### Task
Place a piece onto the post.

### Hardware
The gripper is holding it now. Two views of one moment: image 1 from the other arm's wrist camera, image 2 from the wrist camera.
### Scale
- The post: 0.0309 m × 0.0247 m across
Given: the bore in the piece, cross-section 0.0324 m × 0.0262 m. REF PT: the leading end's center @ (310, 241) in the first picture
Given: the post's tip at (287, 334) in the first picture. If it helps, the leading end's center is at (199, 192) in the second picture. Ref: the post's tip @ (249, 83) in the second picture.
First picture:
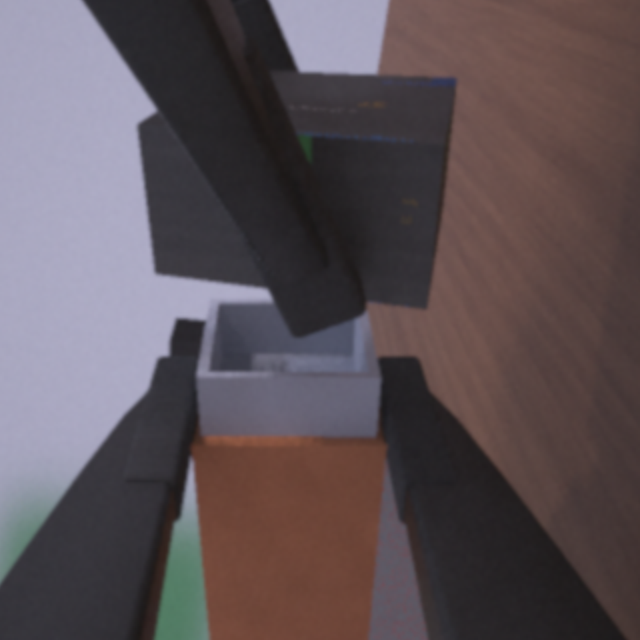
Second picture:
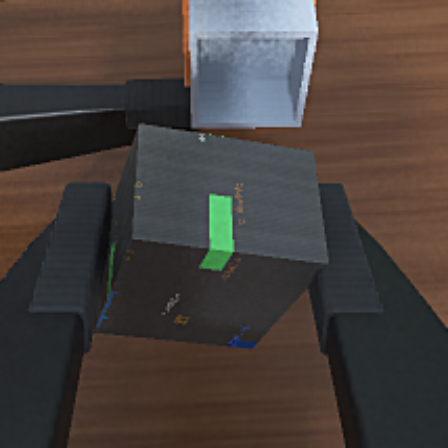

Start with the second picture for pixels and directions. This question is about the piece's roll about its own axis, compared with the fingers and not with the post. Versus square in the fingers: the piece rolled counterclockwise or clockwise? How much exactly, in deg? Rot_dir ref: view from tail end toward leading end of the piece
15° clockwise
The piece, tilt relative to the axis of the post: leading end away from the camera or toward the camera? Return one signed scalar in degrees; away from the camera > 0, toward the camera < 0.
1
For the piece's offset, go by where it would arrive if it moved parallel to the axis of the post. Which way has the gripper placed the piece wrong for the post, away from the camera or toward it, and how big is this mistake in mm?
Away from the camera, 2.9 mm.
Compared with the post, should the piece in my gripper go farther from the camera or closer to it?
It should go closer to the camera.
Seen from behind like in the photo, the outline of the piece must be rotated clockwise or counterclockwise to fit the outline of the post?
counterclockwise
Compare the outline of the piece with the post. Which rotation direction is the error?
Clockwise
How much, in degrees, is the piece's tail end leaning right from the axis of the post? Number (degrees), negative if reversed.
0
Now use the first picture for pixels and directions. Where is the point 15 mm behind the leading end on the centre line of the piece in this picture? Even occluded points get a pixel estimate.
(310, 146)
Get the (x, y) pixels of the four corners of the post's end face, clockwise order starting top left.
(210, 299), (364, 298), (380, 377), (196, 377)
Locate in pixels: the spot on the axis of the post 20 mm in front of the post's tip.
(287, 237)
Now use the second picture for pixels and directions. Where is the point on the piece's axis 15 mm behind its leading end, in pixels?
(200, 265)
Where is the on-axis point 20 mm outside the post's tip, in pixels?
(254, 162)
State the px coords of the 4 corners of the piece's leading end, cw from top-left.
(139, 122), (313, 150), (246, 247), (102, 229)
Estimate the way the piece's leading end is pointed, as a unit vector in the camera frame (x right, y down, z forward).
[0.00, -0.76, 0.65]
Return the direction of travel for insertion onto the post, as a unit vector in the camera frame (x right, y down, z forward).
[0.01, -0.77, 0.64]
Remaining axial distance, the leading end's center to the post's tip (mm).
24.7 mm
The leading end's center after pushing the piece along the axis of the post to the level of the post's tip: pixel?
(199, 93)
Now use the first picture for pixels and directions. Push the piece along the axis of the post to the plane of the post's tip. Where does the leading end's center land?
(308, 370)
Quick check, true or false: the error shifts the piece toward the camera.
True
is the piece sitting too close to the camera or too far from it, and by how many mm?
too close to the camera, 10.4 mm
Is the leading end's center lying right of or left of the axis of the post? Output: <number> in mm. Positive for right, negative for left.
3.6
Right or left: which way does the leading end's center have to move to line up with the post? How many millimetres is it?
3.6 mm left
